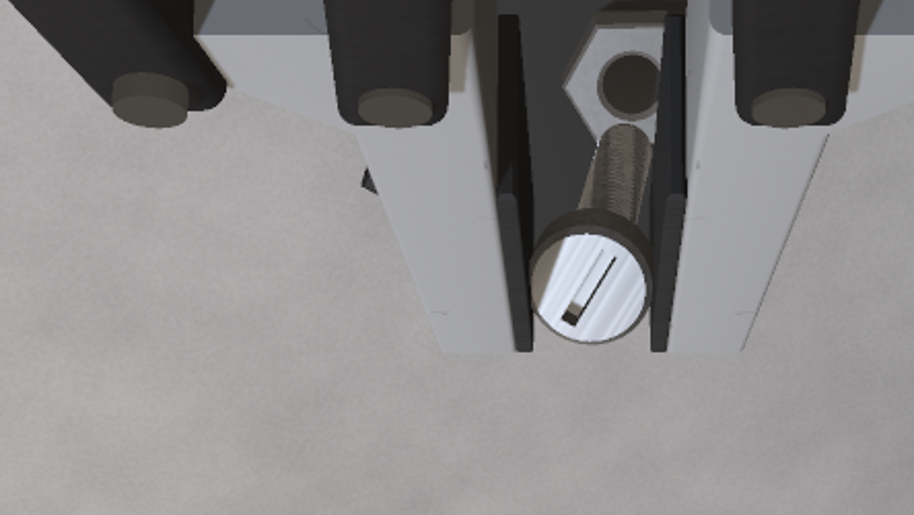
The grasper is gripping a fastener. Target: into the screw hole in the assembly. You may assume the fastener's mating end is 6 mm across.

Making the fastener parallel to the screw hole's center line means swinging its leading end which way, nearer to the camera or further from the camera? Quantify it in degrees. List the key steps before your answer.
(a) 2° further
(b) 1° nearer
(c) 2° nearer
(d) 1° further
Leading end at (624, 149)
30 mm back along its center line: (597, 251)
If it were straight, that would be at (629, 261)
The difference has a component of 10.6 px nearer to the camera
At about 10.02 px/mm, that's 10.6 / 10.02 = 1.1 mm
Its rear end leans asin(1.1 / 30) = 2° that way, so its leading end points further from the camera
Final answer: c
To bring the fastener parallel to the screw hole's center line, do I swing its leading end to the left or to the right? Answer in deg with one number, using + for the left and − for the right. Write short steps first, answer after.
Leading end at (624, 149)
30 mm back along its center line: (597, 251)
If it were straight, that would be at (629, 261)
The difference has a component of 31.2 px to the left
At about 10.7 px/mm, that's 31.2 / 10.7 = 2.9 mm
Its rear end leans asin(2.9 / 30) = 6° that way, so its leading end points to the right
Final answer: 6
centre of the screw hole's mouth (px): (632, 86)
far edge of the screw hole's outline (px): (633, 115)
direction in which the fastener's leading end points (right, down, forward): [0.10, -0.53, 0.84]
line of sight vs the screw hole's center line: 18°
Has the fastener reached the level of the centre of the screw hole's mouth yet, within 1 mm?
no
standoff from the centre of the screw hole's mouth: 22.6 mm
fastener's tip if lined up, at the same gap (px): (636, 153)
